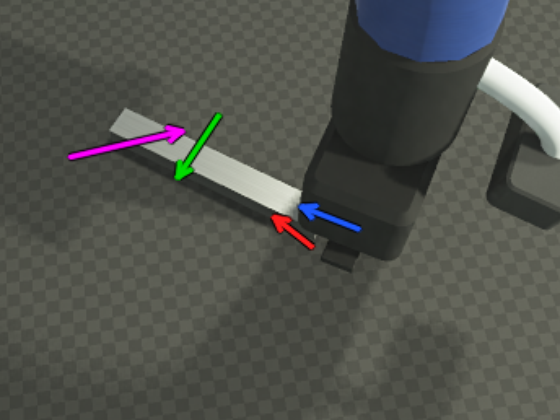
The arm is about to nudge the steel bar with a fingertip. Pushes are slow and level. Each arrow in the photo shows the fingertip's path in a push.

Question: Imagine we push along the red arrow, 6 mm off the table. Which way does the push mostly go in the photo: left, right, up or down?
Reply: left

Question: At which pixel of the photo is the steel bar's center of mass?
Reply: (217, 171)

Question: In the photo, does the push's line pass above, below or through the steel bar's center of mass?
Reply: Through it

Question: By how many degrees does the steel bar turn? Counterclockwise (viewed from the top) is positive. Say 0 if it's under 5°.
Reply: 0
